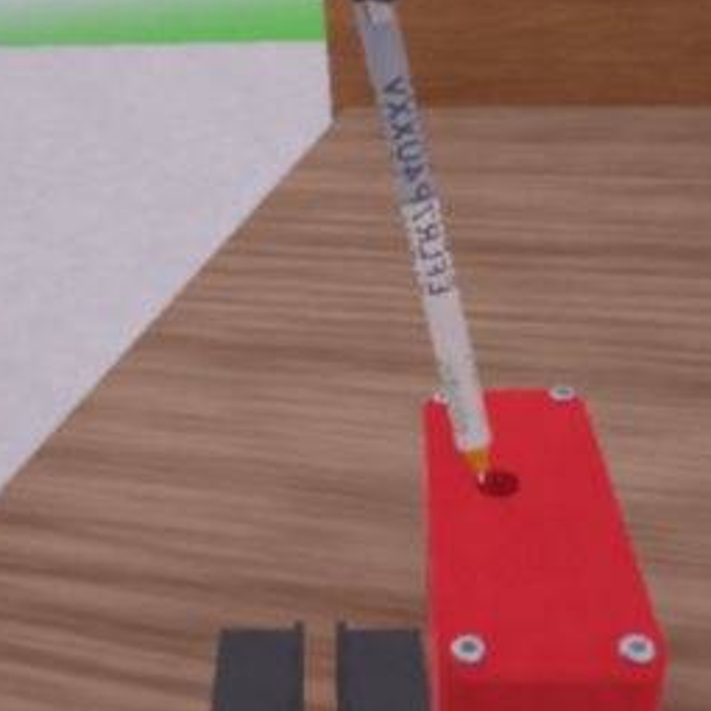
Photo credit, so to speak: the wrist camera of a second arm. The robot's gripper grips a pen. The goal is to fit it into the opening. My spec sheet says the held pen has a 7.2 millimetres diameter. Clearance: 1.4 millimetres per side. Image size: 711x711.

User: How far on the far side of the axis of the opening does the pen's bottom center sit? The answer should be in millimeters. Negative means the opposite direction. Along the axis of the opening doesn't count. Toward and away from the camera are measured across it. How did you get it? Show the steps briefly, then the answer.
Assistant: Bottom at (483, 481), opening at (497, 483)
Gap along the axis ≈ 2.1 mm
Pushed straight in, it lands at (482, 489)
Its miss has a component of 6.4 px to the near side
Scale that way ≈ 2.8 px/mm
Offset = 6.4 / 2.8 = 2.3 mm
Answer: -2.3
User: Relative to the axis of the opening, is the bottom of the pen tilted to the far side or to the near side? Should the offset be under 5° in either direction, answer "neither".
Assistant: Near side
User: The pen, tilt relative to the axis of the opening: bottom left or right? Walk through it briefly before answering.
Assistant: Bottom at (483, 481)
50 mm back along its center line: (432, 257)
If it were straight, that would be at (485, 267)
The difference has a component of 55.7 px left
At about 5.18 px/mm, that's 55.7 / 5.18 = 10.8 mm
Its rear end leans asin(10.8 / 50) = 12° that way, so its bottom points right
Answer: Right
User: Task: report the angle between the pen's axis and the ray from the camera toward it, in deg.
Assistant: 66°
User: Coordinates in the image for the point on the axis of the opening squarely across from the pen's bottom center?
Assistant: (498, 475)
